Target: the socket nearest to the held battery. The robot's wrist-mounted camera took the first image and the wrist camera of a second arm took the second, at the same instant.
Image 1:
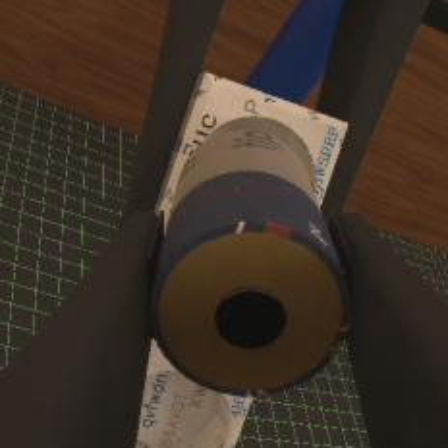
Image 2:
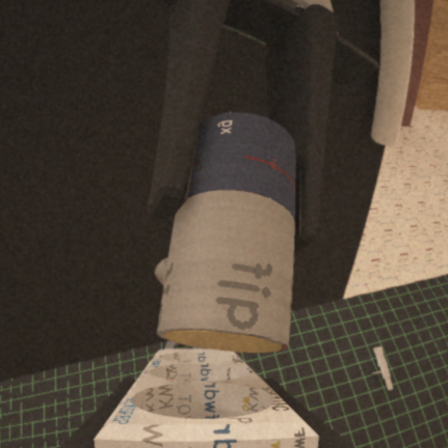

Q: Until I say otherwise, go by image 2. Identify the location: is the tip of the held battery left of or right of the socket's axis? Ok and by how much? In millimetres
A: right, 5 mm
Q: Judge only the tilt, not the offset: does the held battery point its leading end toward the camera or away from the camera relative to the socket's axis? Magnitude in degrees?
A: toward, 14 degrees
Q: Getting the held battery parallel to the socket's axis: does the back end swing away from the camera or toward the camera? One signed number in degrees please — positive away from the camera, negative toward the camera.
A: -14
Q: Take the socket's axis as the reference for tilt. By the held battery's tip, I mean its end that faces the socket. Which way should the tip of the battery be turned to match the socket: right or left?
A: Right
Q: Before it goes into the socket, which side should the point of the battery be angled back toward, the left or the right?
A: It should be angled back toward the right.
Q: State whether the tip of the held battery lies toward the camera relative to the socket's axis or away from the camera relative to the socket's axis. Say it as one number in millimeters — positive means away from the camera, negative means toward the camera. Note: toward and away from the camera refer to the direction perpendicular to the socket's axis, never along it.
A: 3
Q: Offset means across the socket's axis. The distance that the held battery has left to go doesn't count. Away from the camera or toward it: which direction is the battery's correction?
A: Toward the camera.
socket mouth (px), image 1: [253, 181]
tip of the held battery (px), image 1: [243, 193]
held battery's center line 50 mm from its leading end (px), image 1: [248, 286]
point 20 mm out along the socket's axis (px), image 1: [271, 193]
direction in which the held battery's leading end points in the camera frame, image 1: [-0.07, -0.24, 0.97]
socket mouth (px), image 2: [203, 397]
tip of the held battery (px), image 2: [222, 343]
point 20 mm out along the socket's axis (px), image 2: [203, 316]
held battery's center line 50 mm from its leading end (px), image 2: [239, 175]
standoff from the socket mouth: 13 mm
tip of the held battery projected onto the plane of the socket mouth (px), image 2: [221, 394]
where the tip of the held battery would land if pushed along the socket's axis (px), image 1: [233, 186]
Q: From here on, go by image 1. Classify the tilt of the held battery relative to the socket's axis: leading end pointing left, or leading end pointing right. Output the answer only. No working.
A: right
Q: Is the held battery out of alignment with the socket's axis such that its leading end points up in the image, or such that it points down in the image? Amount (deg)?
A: up, 10 degrees
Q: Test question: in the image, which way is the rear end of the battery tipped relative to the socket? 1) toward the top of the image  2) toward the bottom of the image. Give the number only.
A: 2
